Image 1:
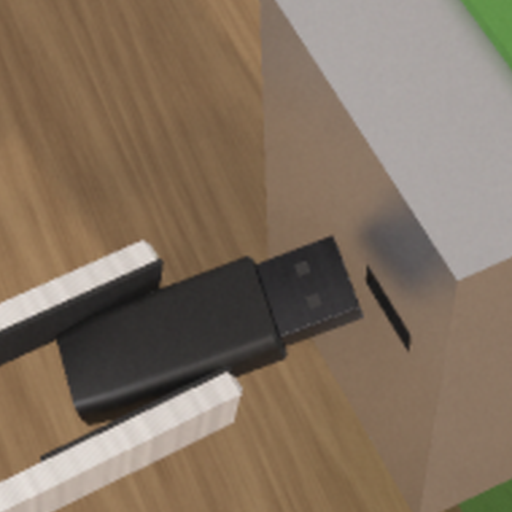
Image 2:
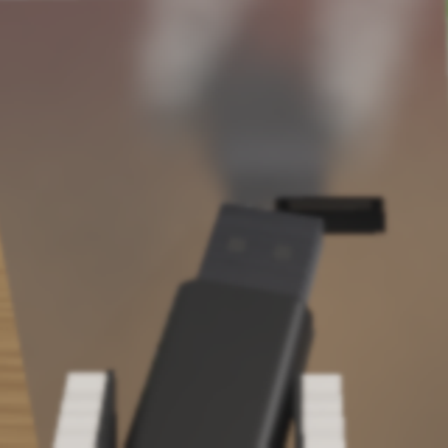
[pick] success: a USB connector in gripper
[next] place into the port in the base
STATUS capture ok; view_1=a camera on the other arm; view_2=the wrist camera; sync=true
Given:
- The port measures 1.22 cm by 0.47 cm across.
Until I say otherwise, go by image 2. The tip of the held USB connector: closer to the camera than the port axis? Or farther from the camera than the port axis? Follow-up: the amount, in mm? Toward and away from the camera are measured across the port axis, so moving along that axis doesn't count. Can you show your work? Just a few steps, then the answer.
Image 2: tip at (272,221), port at (330,215)
Image 1: tip at (348,276), port at (387,308)
Let g be the gap along the axis, d the offset away from image 2's camera, and s the offset to the right in image 2
s ≈ -6.5 mm
In image 2 it looks 1.4 mm out along the axis: 0.61 g + 0.79 d + 0.02 s = 1.4
In image 1 it looks 3.2 mm out along the axis: 0.96 g + 0.26 d - 0.07 s = 3.2
Solving: g = 3.0 mm, d = -0.3 mm
=> Closer, 0.3 mm

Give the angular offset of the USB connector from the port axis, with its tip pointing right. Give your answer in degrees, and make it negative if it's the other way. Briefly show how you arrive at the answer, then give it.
Tip at (272,221)
20 mm back along its center line: (227,372)
If it were straight, that would be at (255,344)
The difference has a component of 25.1 px left
At about 9.59 px/mm, that's 25.1 / 9.59 = 2.6 mm
Its back end leans asin(2.6 / 20) = 7° that way, so its tip points right
=> 7

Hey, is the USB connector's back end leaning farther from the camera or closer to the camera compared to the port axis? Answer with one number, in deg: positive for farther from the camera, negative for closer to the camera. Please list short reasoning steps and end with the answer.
Tip at (272,221)
20 mm back along its center line: (227,372)
If it were straight, that would be at (255,344)
The difference has a component of 37.2 px farther from the camera
At about 7.46 px/mm, that's 37.2 / 7.46 = 5.0 mm
Its back end leans asin(5.0 / 20) = 14° that way, so its tip points closer to the camera
=> 14

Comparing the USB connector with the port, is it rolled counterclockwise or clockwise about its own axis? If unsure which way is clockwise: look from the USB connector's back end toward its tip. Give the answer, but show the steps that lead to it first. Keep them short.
Across its tip, its midline runs from (222,212) to (323,229)
Matched to the port, that would run from (222,215) to (323,227)
So it's rolled about 4° clockwise
=> Clockwise

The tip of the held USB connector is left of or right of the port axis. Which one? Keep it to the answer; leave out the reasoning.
Left

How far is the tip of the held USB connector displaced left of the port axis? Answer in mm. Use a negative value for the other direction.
6.5

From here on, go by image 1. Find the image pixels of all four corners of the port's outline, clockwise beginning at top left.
(368,266), (409,334), (408,350), (366,282)

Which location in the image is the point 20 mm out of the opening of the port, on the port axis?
(260,364)

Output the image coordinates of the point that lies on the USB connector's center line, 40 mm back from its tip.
(88,373)

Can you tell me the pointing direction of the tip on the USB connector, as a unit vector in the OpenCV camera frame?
[0.93, -0.36, -0.09]

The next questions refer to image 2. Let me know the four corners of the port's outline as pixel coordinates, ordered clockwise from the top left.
(276,199), (381,198), (384,231), (279,232)

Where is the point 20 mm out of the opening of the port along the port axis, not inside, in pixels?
(319,336)

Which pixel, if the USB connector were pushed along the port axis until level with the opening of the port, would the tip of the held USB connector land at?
(275,205)

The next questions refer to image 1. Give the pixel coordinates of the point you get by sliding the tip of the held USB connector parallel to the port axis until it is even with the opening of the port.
(367,268)
